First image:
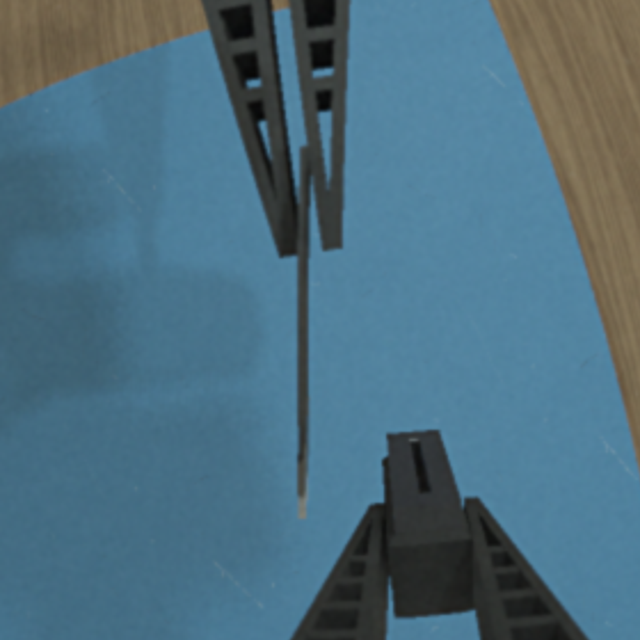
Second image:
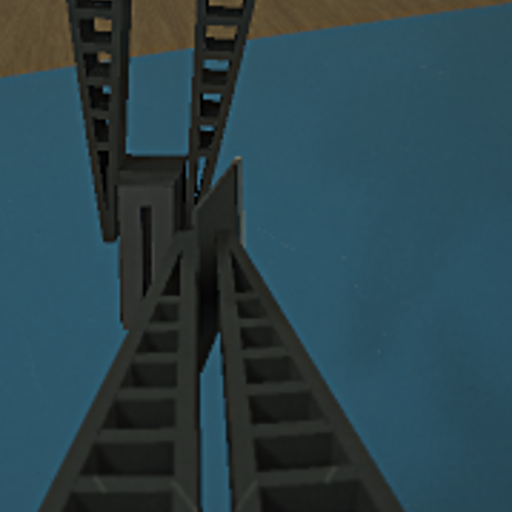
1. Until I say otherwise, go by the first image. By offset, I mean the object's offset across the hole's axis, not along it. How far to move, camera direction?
12.6 mm away from the camera.
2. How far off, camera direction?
12.6 mm too close to the camera.
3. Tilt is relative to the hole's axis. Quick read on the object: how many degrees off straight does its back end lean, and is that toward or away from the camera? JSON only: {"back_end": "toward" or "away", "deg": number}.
{"back_end": "toward", "deg": 6}
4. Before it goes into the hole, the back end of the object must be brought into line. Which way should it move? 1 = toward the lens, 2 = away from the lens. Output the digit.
2
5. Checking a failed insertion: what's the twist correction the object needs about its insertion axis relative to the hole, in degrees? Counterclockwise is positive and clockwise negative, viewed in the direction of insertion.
-3°
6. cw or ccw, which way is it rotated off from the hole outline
ccw
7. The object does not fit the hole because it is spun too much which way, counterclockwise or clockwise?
counterclockwise
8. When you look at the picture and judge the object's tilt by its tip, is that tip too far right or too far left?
The tip is too far left.
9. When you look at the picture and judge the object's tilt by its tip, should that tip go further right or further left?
The tip should go further right.
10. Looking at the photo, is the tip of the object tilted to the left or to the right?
To the left.
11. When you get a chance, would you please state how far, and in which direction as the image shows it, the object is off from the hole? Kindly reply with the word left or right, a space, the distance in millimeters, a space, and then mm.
left 21.1 mm
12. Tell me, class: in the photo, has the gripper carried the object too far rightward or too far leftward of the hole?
It has carried it too far leftward.
